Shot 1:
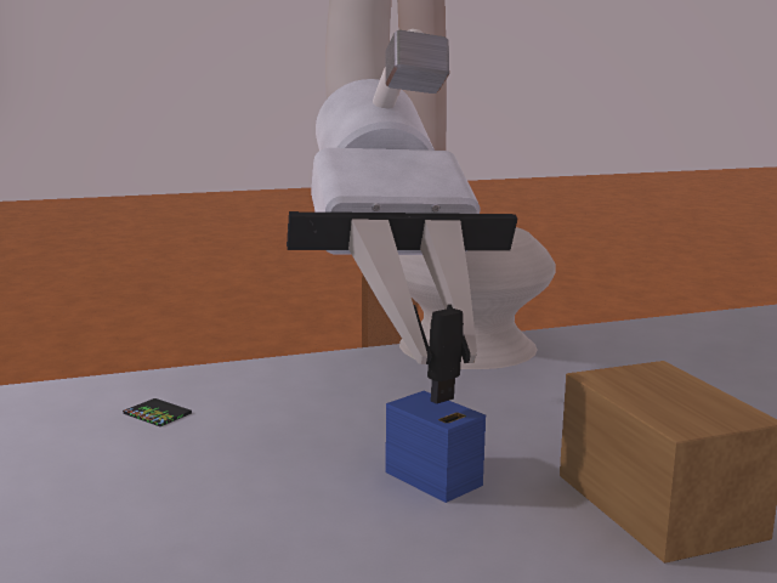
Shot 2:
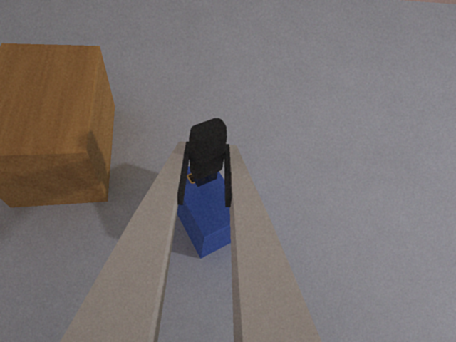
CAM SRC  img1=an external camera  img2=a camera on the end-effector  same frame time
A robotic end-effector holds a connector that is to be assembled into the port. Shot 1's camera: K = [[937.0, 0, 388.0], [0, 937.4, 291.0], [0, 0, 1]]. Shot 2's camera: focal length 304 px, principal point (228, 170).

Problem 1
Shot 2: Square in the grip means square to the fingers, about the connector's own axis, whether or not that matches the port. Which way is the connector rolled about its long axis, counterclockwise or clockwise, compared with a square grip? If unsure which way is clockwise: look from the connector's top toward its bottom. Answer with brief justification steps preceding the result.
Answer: Across its bottom, its midline runs from (195, 184) to (215, 175)
Square in the fingers, that would run from (194, 179) to (216, 180)
So it's rolled about 30° counterclockwise
=> Counterclockwise
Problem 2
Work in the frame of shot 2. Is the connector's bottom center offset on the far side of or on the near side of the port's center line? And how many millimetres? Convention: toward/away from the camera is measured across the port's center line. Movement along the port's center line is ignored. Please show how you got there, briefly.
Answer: Shot 2: bottom at (205, 179), port at (199, 175)
Shot 1: bottom at (442, 400), port at (452, 417)
Let g be the gap along the axis, d the offset away from shot 2's camera, and s the offset to the right in shot 2
s ≈ 3.6 mm
In shot 2 it looks -2.3 mm out along the axis: 0.53 g + 0.85 d - 0.02 s = -2.3
In shot 1 it looks 8.2 mm out along the axis: 0.92 g - 0.38 d - 0.09 s = 8.2
Solving: g = 6.5 mm, d = -6.7 mm
=> Near side, 6.7 mm
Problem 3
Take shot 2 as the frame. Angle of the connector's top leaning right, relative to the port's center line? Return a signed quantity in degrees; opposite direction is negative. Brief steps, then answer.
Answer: Bottom at (205, 179)
30 mm back along its center line: (207, 148)
If it were straight, that would be at (210, 147)
The difference has a component of 2.5 px left
At about 2.15 px/mm, that's 2.5 / 2.15 = 1.2 mm
Its top leans asin(1.2 / 30) = 2° that way, so its bottom points right
=> -2
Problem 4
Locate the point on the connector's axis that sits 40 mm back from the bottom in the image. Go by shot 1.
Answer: (447, 320)
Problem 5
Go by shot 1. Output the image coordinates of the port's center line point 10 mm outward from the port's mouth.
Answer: (452, 398)
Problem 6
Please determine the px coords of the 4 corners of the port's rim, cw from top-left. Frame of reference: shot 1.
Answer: (439, 419), (457, 412), (465, 416), (446, 423)
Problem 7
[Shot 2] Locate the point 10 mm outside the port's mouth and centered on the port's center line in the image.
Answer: (200, 165)
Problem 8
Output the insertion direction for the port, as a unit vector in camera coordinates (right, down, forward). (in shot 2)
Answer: [-0.13, 0.54, 0.83]
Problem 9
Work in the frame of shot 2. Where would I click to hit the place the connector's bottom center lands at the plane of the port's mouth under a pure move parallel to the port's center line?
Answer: (204, 185)
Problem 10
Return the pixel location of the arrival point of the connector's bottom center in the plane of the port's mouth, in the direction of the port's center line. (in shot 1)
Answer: (441, 412)
